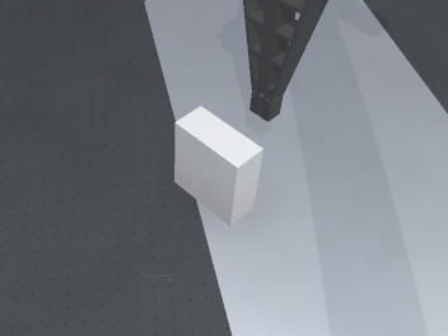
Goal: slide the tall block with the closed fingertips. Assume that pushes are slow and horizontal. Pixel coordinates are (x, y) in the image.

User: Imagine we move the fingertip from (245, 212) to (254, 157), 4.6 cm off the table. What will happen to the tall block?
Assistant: It slides, and turns counterclockwise by about 25° (seen from above).
